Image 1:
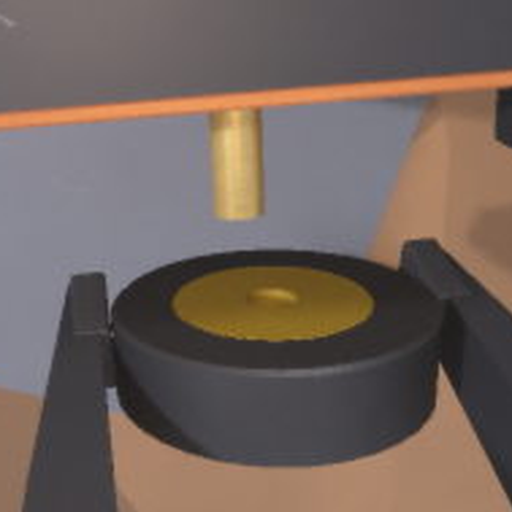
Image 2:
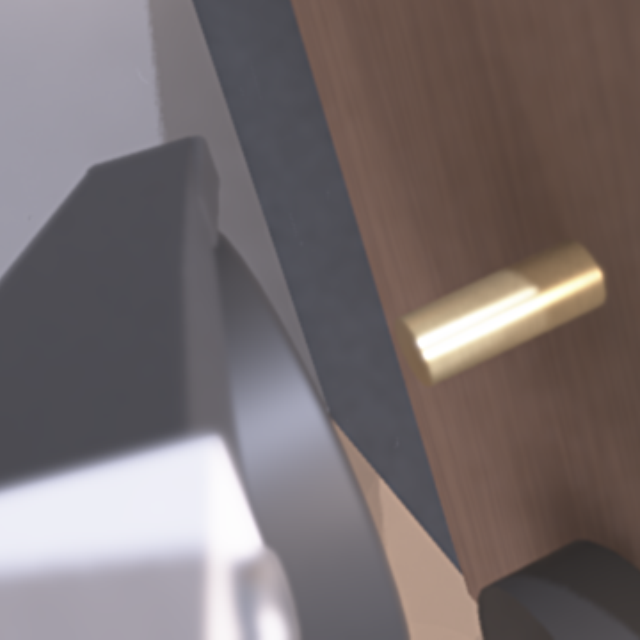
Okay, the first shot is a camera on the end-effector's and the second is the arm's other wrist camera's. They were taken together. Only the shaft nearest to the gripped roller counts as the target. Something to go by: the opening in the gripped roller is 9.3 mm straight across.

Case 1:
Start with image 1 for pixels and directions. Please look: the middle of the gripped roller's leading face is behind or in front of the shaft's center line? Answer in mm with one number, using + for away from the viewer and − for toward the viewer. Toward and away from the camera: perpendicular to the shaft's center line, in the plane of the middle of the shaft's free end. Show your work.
Image 1: leading end at (271, 298), shaft at (239, 213)
Image 2: leading end at (295, 447), shaft at (412, 352)
Let g be the gap along the axis, d the offset away from image 1's camera, and s the offset to the right in image 1
s ≈ 5.0 mm
In image 1 it looks 15.4 mm out along the axis: 0.96 g - 0.27 d + 0.01 s = 15.4
In image 2 it looks 16.7 mm out along the axis: 0.97 g + 0.24 d + 0.1 s = 16.7
Solving: g = 16.4 mm, d = 1.3 mm
Final answer: +1.3
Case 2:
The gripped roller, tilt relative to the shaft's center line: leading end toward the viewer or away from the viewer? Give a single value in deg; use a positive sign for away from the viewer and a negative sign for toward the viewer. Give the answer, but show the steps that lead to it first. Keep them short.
Leading end at (271, 298)
10 mm back along its center line: (271, 350)
If it were straight, that would be at (272, 350)
The difference has a component of 0.1 px away from the viewer
At about 2.38 px/mm, that's 0.1 / 2.38 = 0.0 mm
Its back end leans asin(0.0 / 10) = 0° that way
Final answer: 0
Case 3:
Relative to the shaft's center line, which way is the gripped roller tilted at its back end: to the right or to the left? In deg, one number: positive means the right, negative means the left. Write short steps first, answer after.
Leading end at (271, 298)
10 mm back along its center line: (271, 350)
If it were straight, that would be at (272, 350)
The difference has a component of 1.0 px to the left
At about 5.63 px/mm, that's 1.0 / 5.63 = 0.2 mm
Its back end leans asin(0.2 / 10) = 1° that way, so its leading end points to the right
Final answer: -1
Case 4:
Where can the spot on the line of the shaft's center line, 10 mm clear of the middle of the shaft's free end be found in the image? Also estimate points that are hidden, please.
(241, 268)
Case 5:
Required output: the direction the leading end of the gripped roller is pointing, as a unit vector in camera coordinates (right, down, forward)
[-0.06, -0.95, -0.32]
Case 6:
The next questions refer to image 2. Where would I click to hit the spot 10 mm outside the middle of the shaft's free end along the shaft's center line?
(335, 389)
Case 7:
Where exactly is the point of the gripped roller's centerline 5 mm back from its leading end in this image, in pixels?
(255, 465)
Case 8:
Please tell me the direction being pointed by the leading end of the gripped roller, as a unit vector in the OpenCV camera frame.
[0.91, -0.37, 0.18]
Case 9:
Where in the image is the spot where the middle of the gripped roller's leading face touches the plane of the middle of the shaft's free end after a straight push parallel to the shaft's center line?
(421, 387)
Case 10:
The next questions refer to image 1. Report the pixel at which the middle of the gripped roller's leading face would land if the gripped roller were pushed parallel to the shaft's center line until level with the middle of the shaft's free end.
(268, 209)
